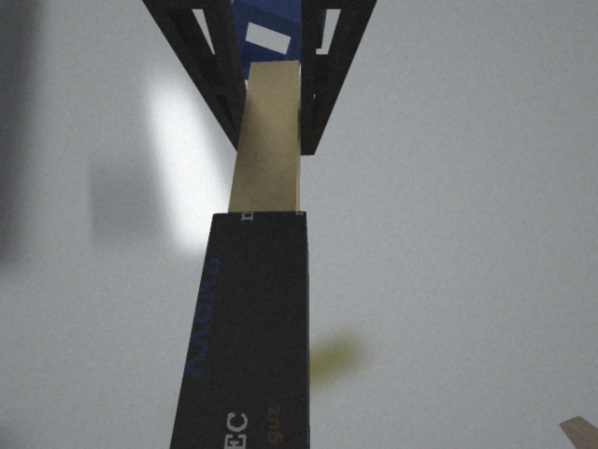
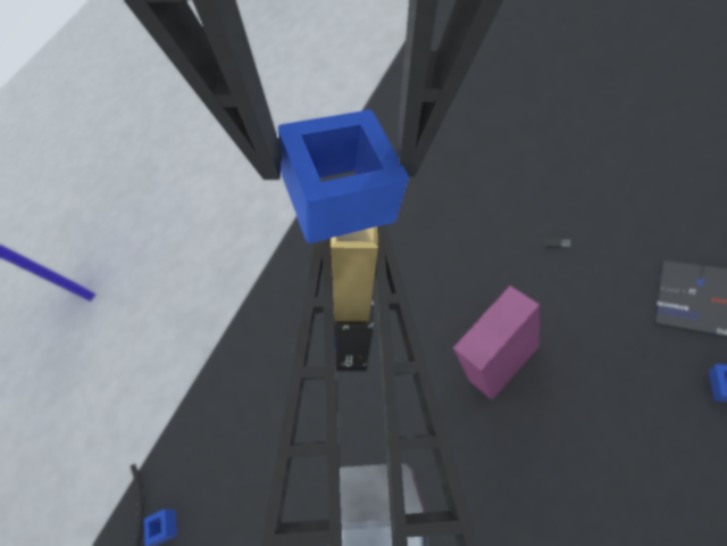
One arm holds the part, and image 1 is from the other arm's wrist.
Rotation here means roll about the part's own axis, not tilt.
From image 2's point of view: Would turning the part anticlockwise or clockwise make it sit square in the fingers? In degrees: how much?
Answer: Clockwise, 20 degrees
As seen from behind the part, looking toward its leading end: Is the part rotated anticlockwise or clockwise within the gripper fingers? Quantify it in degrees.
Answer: Anticlockwise, 20 degrees
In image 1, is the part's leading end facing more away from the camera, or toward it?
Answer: Toward
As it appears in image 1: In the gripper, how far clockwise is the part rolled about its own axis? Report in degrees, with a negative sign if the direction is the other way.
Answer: 20
